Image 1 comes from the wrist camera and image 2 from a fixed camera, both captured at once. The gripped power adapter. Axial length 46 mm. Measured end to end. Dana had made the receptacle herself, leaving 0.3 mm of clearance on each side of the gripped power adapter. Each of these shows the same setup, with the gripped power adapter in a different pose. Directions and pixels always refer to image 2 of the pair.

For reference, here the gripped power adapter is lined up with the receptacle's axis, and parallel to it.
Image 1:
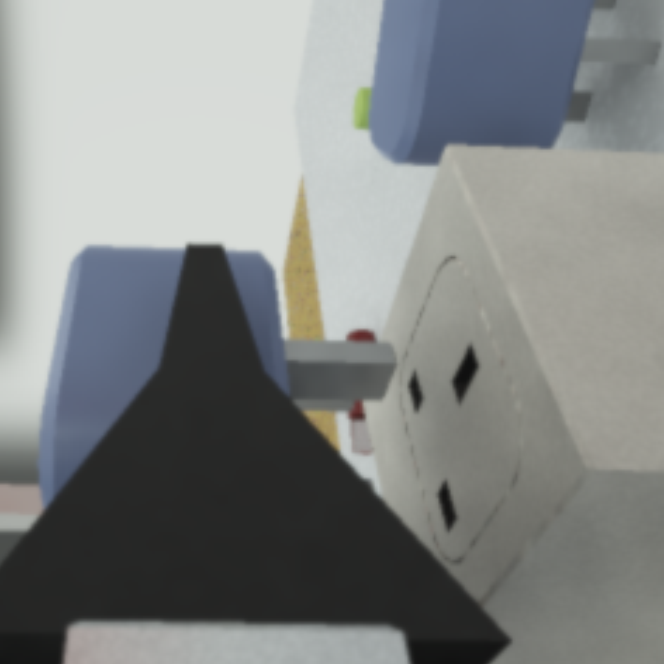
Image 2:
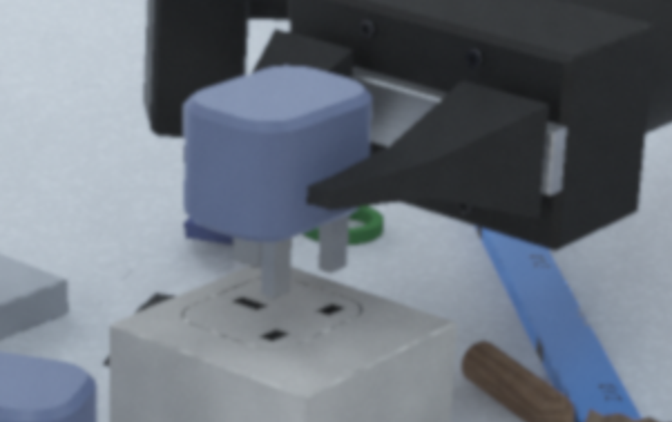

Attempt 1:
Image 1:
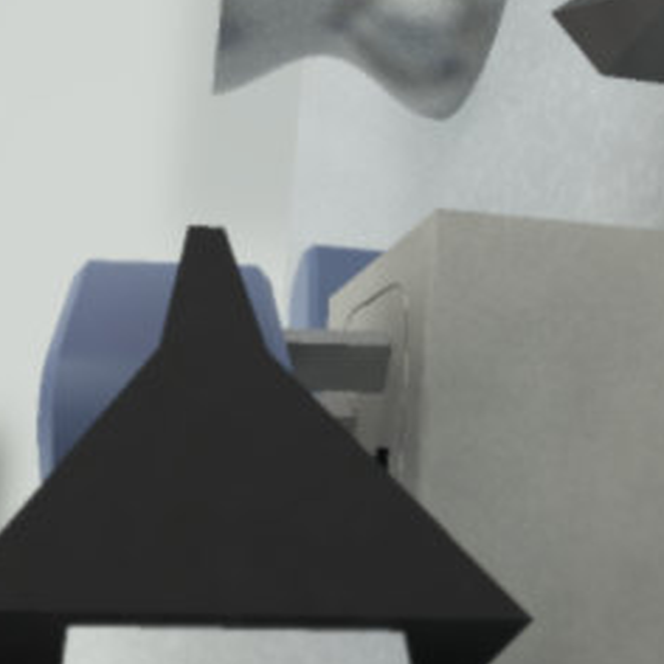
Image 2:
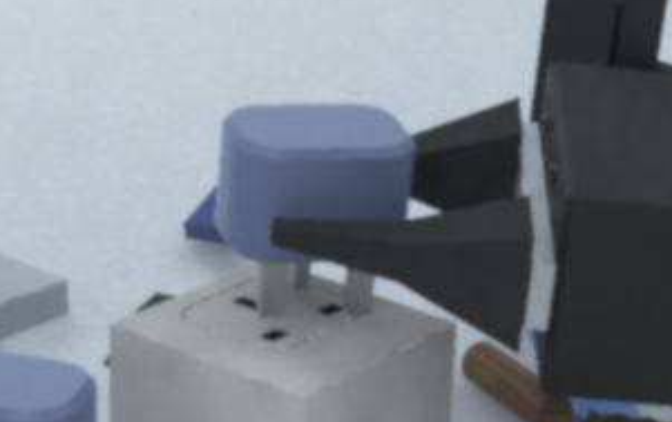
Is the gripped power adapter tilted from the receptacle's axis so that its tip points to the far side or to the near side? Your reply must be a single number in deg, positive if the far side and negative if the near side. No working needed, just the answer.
+2

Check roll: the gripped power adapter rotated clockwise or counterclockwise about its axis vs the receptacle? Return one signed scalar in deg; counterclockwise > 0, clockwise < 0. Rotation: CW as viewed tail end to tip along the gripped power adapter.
-37

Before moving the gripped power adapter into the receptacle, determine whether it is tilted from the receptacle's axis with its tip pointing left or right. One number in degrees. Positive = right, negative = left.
-2

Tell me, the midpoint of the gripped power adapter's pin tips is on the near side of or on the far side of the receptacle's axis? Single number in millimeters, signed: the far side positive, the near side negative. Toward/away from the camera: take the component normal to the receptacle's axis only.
+8

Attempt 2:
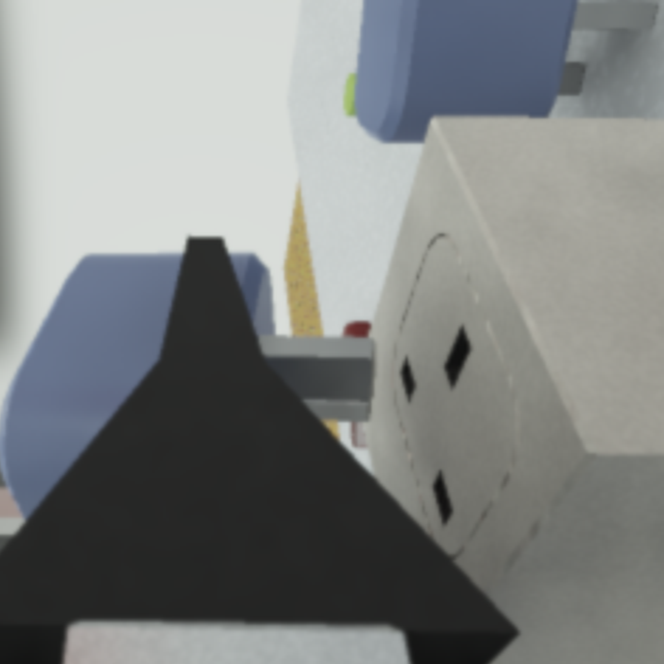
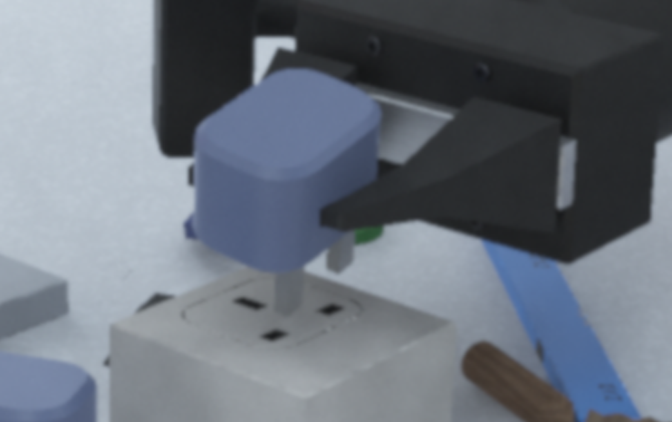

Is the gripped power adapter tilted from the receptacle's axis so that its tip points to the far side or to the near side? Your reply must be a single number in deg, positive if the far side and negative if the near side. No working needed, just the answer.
+14

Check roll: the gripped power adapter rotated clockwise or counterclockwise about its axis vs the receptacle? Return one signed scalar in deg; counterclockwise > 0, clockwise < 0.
+4

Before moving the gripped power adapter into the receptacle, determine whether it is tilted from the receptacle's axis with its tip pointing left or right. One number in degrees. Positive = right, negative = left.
-1

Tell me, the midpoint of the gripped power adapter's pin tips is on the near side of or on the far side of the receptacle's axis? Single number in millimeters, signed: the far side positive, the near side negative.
+1

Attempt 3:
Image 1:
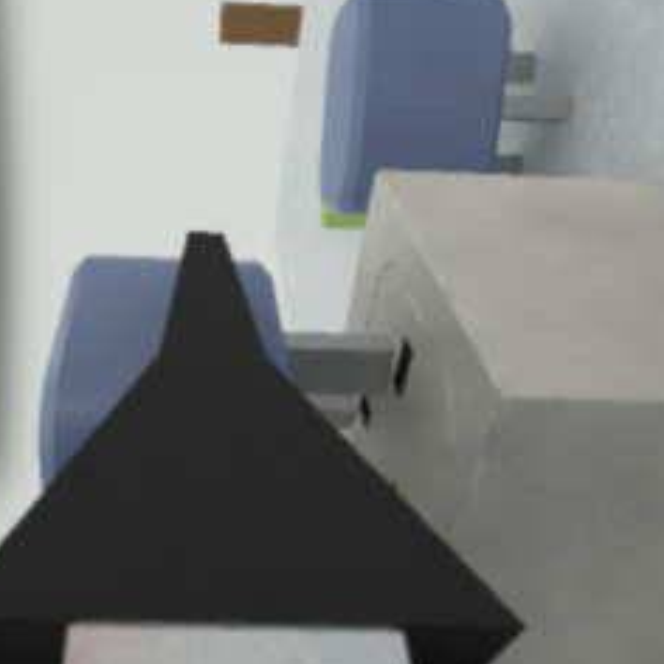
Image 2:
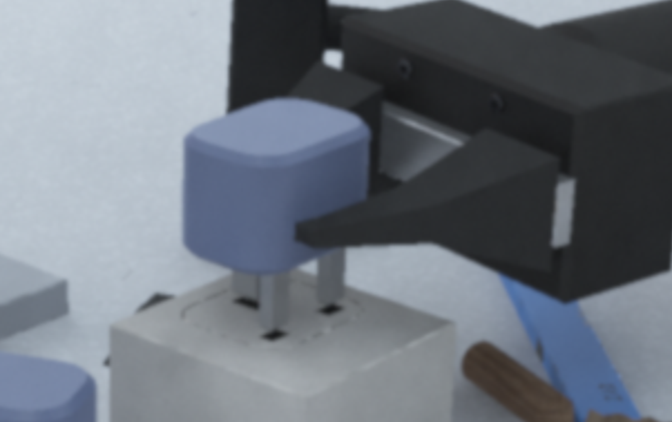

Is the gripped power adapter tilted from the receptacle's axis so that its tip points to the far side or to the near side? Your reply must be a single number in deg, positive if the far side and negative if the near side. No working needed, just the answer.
0

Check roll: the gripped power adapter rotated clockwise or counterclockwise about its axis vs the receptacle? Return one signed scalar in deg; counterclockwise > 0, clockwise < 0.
0

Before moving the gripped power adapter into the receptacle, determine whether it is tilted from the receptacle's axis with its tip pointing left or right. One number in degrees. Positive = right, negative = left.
0

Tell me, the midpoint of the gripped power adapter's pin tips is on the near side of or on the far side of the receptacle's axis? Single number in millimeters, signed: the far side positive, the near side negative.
0

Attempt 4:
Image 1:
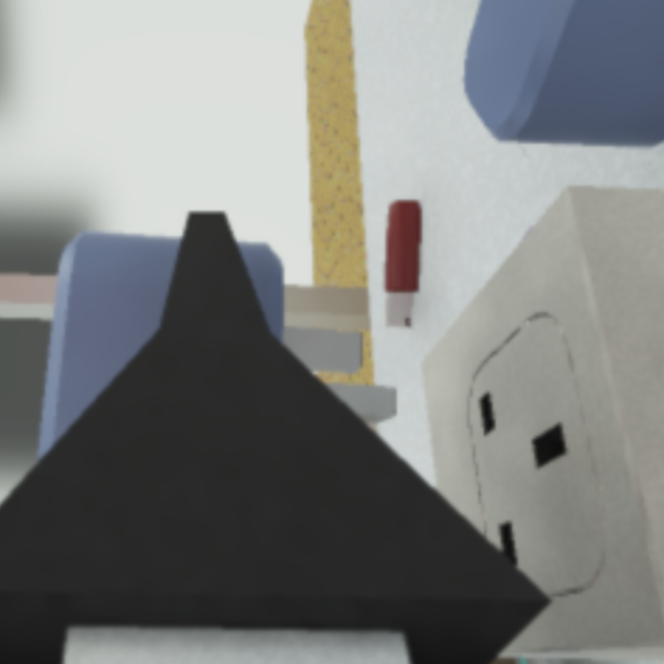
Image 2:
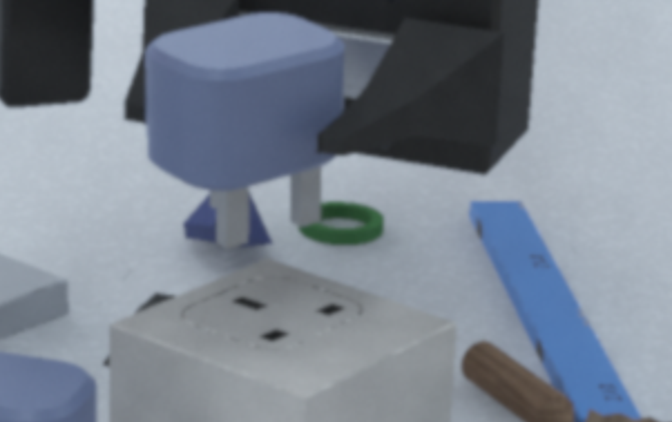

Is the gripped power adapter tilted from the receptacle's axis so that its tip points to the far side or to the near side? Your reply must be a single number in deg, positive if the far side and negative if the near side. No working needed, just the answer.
+2

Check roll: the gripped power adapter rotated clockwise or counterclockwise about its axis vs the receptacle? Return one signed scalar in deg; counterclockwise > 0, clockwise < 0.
-13

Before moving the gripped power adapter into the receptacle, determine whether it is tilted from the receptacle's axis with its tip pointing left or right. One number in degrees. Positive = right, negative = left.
+1

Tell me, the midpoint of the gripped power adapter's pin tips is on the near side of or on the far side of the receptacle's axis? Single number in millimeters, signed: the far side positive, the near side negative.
0

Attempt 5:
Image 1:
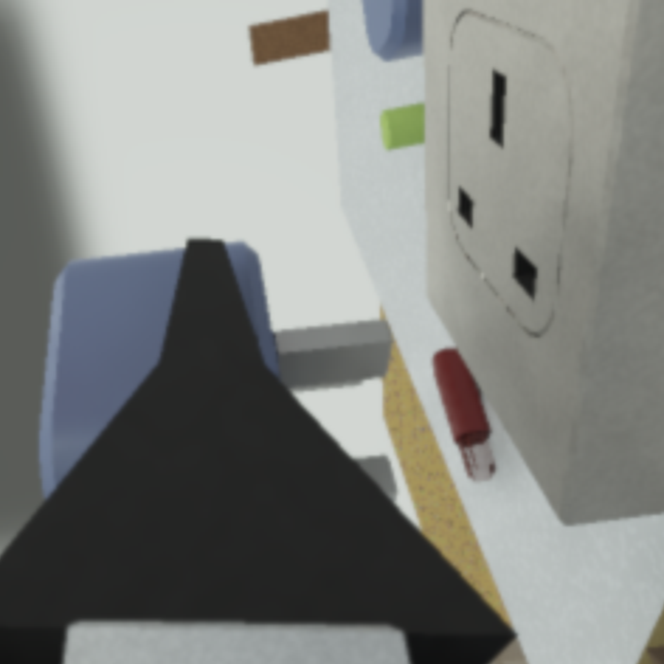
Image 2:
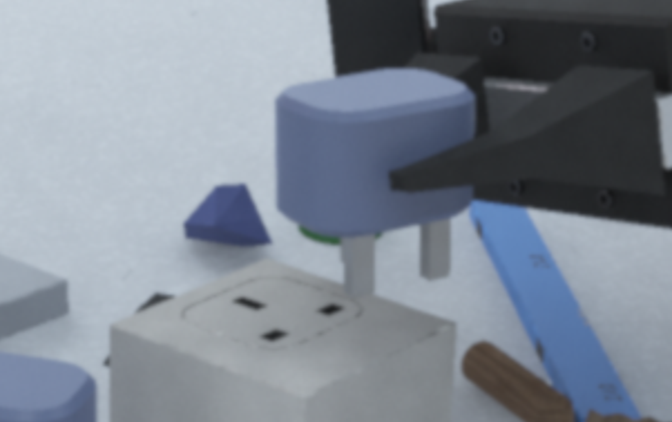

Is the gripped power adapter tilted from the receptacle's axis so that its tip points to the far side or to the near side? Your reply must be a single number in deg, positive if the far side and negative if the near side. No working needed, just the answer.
-3

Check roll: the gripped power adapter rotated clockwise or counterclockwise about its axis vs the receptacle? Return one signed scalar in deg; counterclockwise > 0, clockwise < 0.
-18

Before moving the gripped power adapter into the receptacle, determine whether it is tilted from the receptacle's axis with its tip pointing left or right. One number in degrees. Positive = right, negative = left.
+3

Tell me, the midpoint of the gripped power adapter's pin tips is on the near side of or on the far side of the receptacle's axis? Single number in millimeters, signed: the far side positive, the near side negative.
-13
